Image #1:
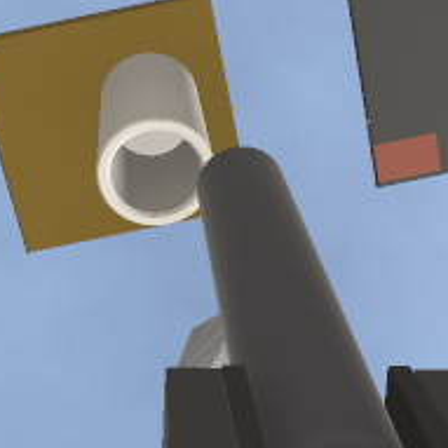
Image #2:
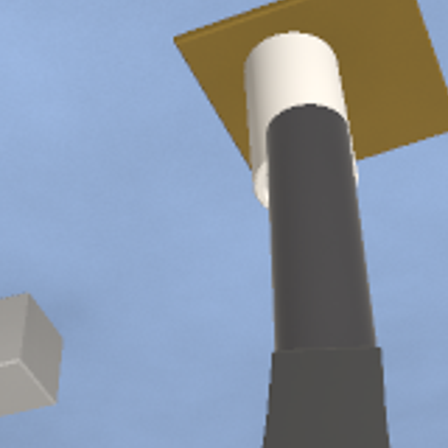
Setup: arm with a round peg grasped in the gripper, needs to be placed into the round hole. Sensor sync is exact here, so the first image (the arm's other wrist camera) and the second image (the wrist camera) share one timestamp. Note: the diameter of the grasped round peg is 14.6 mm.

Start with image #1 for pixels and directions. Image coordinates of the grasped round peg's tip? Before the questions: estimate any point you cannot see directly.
(239, 185)
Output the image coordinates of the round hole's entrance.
(155, 173)
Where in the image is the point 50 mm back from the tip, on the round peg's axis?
(305, 395)
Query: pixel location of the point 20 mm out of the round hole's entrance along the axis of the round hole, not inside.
(161, 240)
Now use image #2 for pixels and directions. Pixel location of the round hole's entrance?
(306, 184)
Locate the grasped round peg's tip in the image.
(307, 131)
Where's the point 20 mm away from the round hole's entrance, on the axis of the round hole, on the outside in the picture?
(317, 270)
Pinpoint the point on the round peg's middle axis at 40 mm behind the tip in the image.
(323, 323)
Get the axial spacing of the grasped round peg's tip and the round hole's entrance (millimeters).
0.4 mm
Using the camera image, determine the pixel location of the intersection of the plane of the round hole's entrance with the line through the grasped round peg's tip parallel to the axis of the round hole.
(307, 129)
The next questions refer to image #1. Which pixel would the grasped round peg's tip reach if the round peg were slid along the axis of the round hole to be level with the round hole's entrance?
(239, 184)
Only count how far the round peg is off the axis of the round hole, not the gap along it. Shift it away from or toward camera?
Toward
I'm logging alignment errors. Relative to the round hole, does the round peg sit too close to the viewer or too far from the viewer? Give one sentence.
It sits too far from the viewer.
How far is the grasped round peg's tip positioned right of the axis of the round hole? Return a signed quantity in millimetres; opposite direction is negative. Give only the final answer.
+13.3
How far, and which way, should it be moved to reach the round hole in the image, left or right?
13.3 mm left
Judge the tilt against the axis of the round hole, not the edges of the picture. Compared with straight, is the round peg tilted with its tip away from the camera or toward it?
It's tilted with its tip away from the camera.
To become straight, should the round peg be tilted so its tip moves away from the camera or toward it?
It should be tilted so its tip moves toward the camera.
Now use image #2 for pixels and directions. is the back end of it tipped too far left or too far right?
left
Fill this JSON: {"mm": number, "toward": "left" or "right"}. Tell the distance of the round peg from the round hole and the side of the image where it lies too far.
{"mm": 1.5, "toward": "right"}
